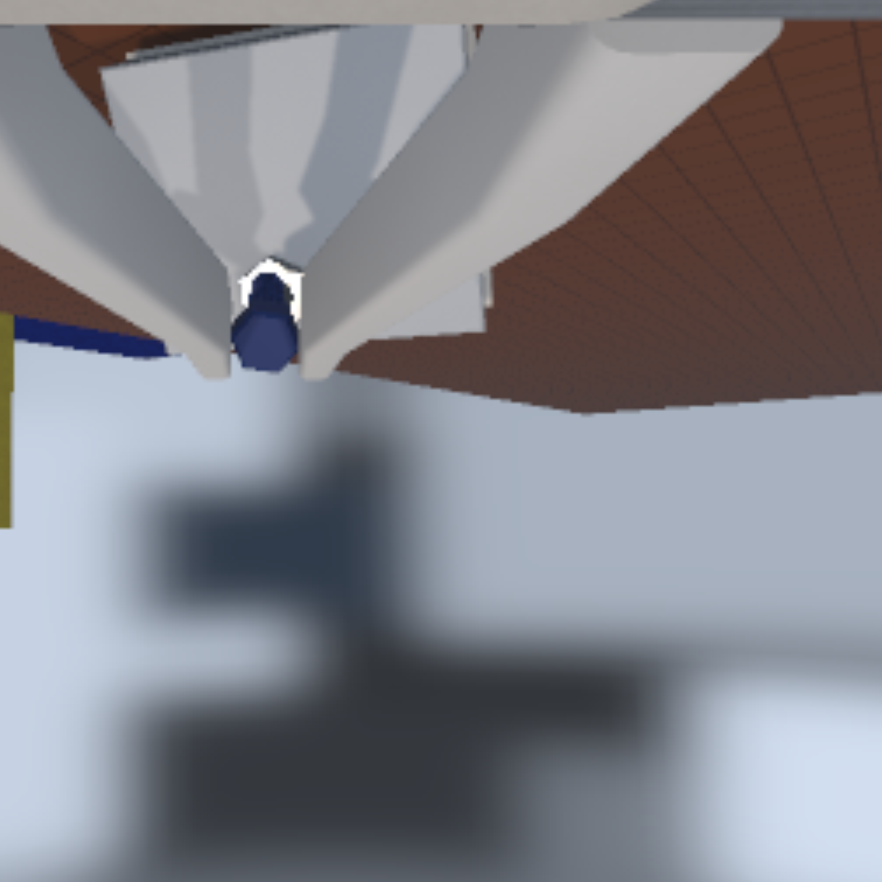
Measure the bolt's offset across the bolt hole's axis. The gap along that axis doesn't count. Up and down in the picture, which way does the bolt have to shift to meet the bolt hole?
Down
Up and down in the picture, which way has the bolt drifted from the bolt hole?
Up
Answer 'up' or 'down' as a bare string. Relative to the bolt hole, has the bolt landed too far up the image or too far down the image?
up
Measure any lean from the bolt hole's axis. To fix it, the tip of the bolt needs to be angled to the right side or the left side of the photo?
It needs to be angled to the right side.
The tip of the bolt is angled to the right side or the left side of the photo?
It is angled to the left side.
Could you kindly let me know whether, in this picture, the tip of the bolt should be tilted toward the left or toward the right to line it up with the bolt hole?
The tip should be tilted toward the right.
